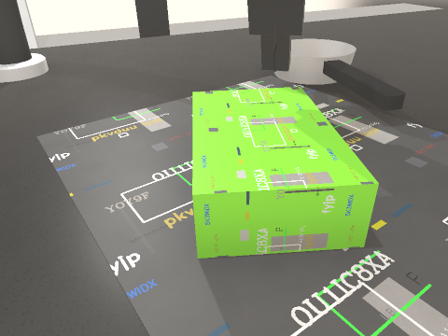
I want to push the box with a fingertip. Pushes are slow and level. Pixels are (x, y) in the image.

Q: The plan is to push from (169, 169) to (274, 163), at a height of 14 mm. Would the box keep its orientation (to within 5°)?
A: Yes
